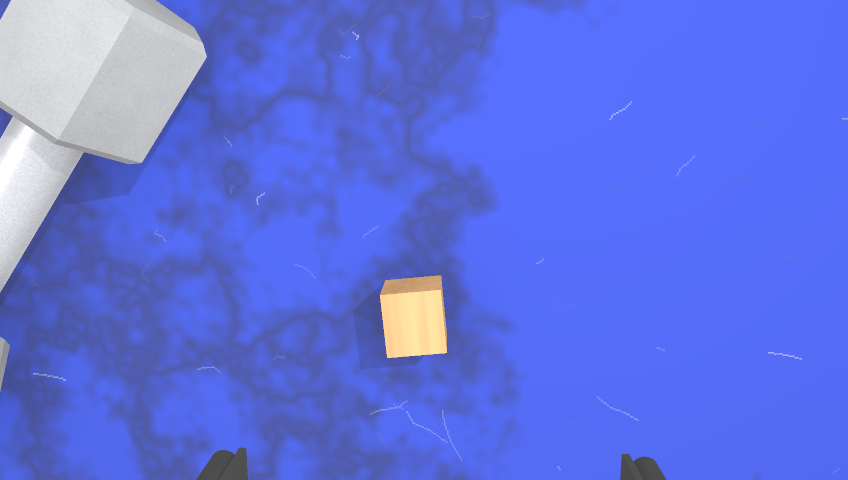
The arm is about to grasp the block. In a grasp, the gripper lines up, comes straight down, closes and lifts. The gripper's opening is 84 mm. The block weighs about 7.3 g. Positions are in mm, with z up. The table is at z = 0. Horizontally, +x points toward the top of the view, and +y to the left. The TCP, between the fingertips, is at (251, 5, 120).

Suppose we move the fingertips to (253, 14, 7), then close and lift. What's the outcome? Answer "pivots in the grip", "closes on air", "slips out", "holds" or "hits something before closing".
holds

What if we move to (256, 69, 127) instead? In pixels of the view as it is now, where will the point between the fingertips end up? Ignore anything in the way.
(137, 464)

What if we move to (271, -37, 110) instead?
(612, 371)

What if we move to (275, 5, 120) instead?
(432, 369)

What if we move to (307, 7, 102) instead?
(427, 212)
